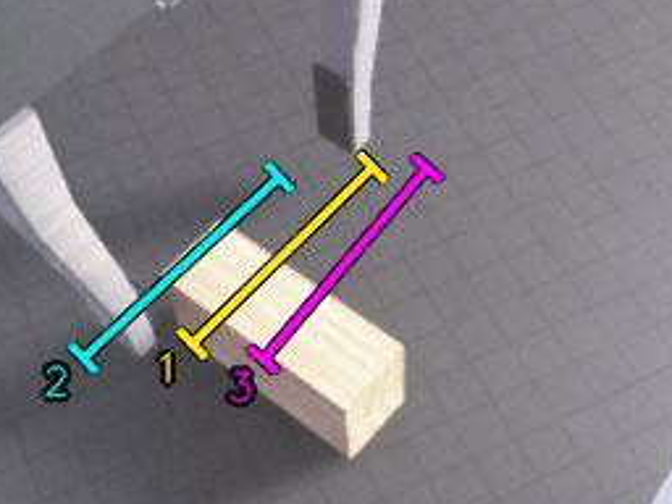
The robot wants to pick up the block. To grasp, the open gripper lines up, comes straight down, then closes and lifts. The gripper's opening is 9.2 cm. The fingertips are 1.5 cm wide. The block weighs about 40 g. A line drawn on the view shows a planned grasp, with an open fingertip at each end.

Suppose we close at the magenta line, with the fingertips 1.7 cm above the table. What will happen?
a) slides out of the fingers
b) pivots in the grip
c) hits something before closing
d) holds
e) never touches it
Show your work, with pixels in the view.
Open fingertips: (263, 359) and (427, 168)
Way in: a finger hits the block at (270, 347).
Answer: c
